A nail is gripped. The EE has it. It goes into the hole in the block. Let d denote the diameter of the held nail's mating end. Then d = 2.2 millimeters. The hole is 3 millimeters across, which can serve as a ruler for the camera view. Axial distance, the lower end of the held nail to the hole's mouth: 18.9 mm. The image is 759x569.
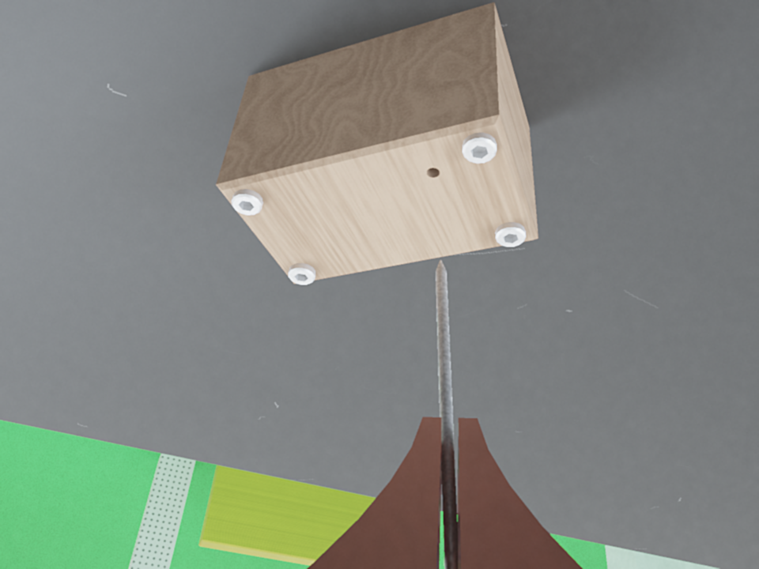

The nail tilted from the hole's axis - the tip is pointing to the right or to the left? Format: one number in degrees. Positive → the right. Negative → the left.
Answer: -3

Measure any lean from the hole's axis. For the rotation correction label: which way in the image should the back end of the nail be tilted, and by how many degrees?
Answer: Left, 3°

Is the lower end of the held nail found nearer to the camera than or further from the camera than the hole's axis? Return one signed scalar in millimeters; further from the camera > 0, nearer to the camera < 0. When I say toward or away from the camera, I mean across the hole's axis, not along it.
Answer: 6.5

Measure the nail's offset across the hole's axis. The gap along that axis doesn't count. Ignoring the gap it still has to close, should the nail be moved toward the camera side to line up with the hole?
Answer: Yes

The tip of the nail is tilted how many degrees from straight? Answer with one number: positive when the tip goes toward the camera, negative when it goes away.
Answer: -7°

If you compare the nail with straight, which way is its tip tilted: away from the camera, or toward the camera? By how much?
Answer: Away from the camera, 7 degrees
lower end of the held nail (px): [440, 260]
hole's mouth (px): [433, 172]
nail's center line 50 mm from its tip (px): [448, 485]
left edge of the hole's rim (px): [426, 172]
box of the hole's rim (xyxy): [426, 167, 440, 177]
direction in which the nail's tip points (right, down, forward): [0.03, -0.73, 0.69]
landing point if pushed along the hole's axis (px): [442, 194]
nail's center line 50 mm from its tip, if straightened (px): [433, 500]
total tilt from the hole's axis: 7°
